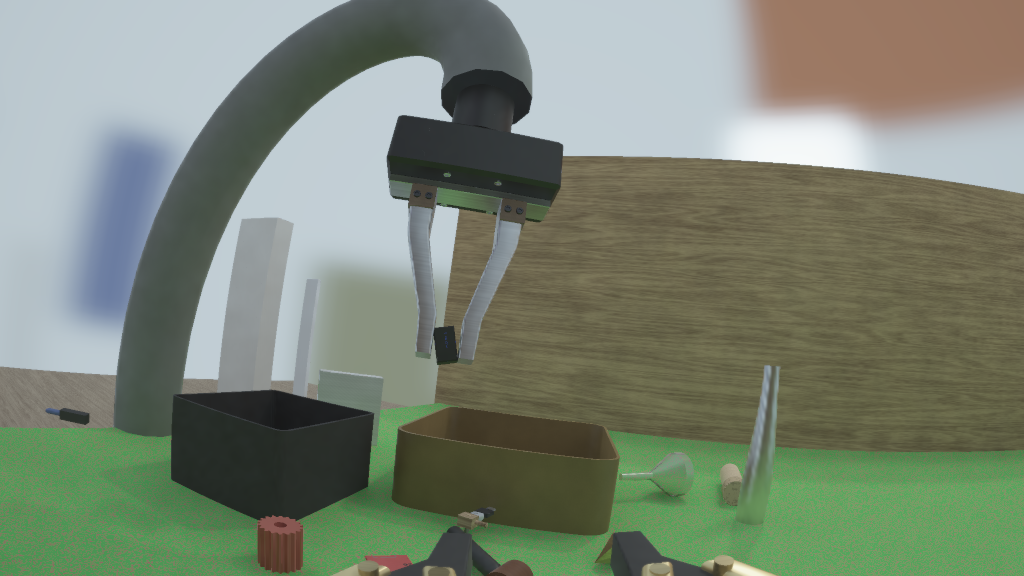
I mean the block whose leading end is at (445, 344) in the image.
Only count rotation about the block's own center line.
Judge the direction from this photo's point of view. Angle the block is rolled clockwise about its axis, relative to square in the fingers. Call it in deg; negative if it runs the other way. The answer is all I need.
-14.7
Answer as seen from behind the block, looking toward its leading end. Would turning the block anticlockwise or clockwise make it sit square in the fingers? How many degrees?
14.7° anticlockwise
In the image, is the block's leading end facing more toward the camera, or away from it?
Toward
